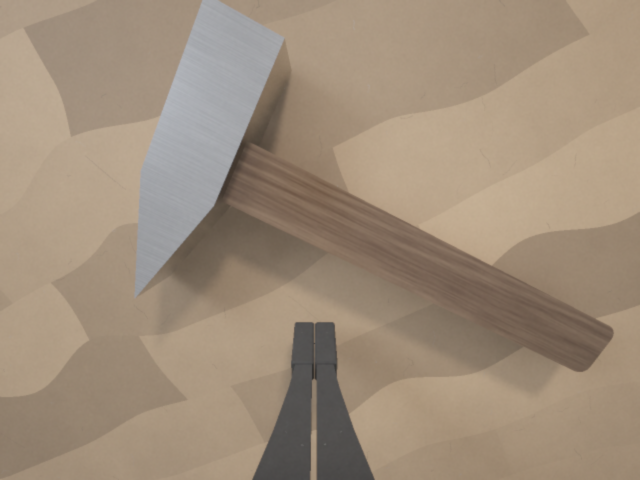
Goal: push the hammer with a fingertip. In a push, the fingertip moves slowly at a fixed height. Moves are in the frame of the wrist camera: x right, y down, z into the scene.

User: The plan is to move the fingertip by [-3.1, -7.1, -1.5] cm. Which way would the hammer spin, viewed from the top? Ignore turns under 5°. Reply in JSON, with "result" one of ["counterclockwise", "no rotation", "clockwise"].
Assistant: {"result": "counterclockwise"}

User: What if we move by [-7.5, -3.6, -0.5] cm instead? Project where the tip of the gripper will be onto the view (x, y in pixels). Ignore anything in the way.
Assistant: [119, 241]

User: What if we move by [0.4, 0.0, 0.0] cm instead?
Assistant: [324, 330]

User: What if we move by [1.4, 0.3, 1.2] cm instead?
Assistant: [347, 328]
